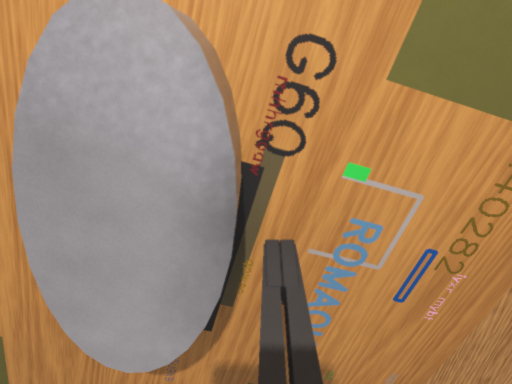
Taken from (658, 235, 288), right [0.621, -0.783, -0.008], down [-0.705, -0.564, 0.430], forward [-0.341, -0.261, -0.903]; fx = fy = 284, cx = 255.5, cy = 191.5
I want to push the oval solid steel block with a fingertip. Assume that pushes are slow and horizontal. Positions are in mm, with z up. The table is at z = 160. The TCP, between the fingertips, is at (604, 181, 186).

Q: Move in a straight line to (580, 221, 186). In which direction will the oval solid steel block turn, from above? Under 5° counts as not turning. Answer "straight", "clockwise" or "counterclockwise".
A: straight
